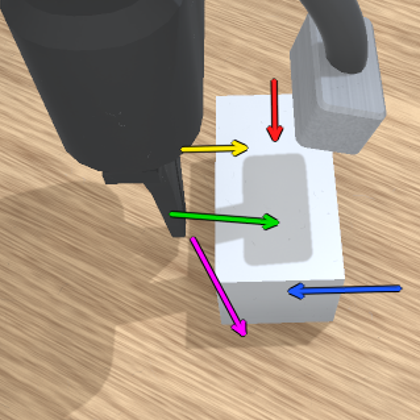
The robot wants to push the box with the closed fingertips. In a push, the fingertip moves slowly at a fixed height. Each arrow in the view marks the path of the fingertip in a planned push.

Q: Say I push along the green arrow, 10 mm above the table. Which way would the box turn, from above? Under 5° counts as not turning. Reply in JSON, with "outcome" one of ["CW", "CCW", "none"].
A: {"outcome": "none"}

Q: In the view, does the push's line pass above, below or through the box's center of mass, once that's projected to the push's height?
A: Through it

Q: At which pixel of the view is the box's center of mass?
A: (274, 208)

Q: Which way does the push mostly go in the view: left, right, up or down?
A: right

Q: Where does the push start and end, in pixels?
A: From (171, 214) to (275, 222)
